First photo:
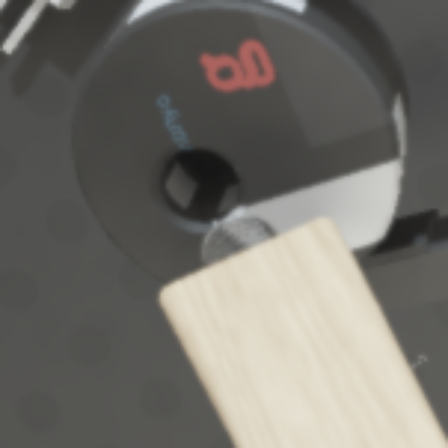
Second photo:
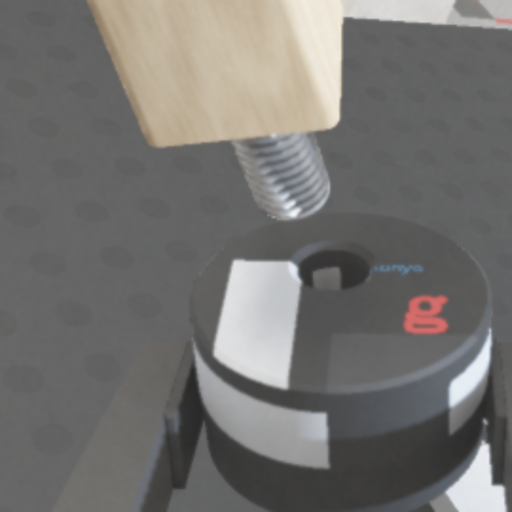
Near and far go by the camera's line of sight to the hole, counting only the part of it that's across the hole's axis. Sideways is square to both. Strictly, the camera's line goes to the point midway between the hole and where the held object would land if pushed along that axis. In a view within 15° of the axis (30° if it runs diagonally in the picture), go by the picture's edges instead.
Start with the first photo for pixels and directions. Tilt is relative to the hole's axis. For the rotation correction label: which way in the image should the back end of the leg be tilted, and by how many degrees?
Left, 19°

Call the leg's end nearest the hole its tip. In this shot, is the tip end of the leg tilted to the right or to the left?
It's tilted to the left.

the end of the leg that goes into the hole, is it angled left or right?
left

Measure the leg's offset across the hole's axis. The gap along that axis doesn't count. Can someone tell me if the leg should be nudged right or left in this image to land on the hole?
It should be nudged left.
